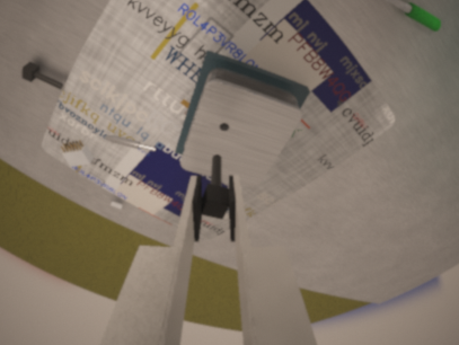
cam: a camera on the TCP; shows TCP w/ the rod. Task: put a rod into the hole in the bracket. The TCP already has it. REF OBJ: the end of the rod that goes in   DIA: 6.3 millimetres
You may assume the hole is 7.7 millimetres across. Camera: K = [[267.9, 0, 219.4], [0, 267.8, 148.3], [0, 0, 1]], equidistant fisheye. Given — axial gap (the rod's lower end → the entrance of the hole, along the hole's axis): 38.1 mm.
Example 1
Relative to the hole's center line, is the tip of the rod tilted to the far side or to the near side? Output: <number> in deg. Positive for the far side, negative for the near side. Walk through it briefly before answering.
Tip at (217, 158)
30 mm back along its center line: (215, 190)
If it were straight, that would be at (213, 193)
The difference has a component of 3.4 px to the near side
At about 1.12 px/mm, that's 3.4 / 1.12 = 3.0 mm
Its rear end leans asin(3.0 / 30) = 6° that way, so its tip points to the far side
=> 6

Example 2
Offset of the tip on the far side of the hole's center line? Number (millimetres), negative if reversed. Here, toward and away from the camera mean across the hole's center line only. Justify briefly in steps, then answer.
Tip at (217, 158), hole at (224, 127)
Gap along the axis ≈ 38.1 mm
Pushed straight in, it lands at (220, 124)
Its miss has a component of 2.2 px to the near side
Scale that way ≈ 1.06 px/mm
Offset = 2.2 / 1.06 = 2.1 mm
=> -2.1

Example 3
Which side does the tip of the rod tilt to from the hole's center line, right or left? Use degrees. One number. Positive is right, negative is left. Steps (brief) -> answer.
Tip at (217, 158)
30 mm back along its center line: (215, 190)
If it were straight, that would be at (213, 193)
The difference has a component of 1.6 px right
At about 1.75 px/mm, that's 1.6 / 1.75 = 0.9 mm
Its rear end leans asin(0.9 / 30) = 2° that way, so its tip points left
=> -2

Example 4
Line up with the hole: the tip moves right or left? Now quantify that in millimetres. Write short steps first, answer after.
Tip at (217, 158), hole at (224, 127)
Gap along the axis ≈ 38.1 mm
Pushed straight in, it lands at (220, 124)
Its miss has a component of 4.5 px left
Scale that way ≈ 1.31 px/mm
Offset = 4.5 / 1.31 = 3.4 mm
=> right, 3.4 mm

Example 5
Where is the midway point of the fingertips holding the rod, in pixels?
(215, 193)

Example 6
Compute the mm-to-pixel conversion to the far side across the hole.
1.1

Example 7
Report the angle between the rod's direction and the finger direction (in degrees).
19 deg

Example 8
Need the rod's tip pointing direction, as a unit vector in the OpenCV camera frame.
[0.02, -0.57, 0.82]
